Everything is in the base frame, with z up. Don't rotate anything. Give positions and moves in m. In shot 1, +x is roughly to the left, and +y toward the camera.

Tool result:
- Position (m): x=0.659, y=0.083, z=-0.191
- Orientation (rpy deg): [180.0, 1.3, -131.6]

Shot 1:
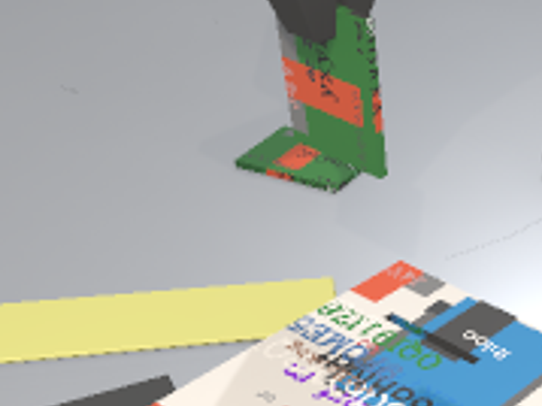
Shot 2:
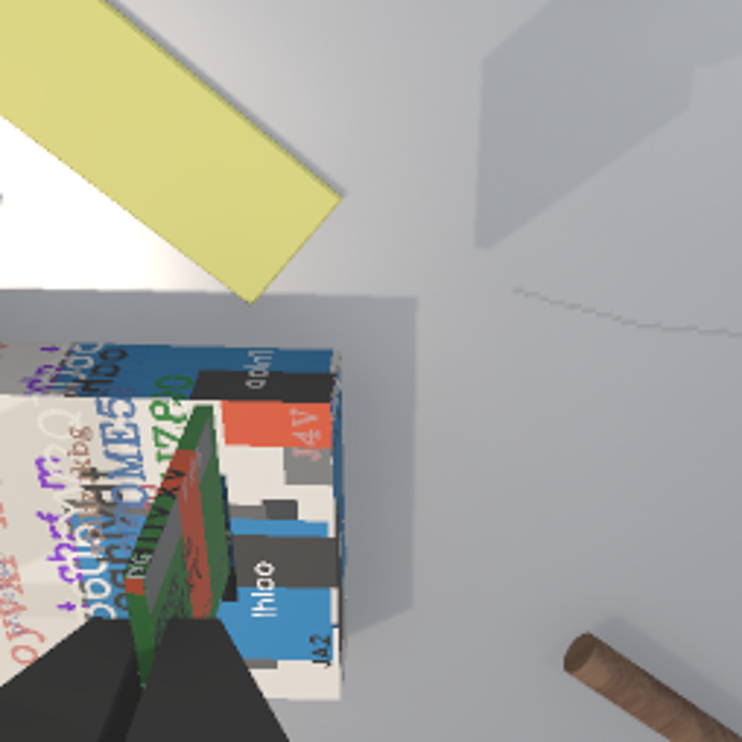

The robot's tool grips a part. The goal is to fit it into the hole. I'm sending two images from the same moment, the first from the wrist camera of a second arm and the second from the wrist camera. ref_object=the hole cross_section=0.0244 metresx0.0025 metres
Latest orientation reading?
[180.0, 1.3, -131.6]
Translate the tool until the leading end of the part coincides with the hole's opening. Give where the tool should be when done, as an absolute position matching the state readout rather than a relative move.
x=0.642, y=0.106, z=-0.219
